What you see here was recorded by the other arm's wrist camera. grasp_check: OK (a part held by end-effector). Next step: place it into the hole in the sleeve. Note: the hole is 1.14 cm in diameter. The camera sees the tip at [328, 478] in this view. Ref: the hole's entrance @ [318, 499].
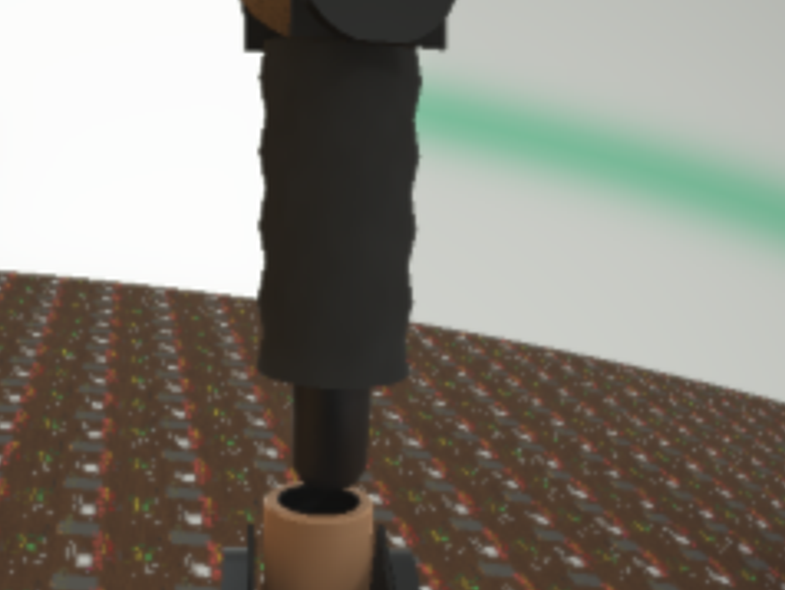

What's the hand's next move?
Shift the part 1.3 mm to the left and 2.5 mm nearer to the camera. Then slide it straight in.
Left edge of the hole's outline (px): [279, 497]
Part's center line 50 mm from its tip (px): [339, 126]
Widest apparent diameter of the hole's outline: 79 px
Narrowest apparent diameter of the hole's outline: 30 px
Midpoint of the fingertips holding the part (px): [336, 49]
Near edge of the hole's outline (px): [318, 515]
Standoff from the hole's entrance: 2.3 mm
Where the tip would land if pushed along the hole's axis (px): [328, 493]
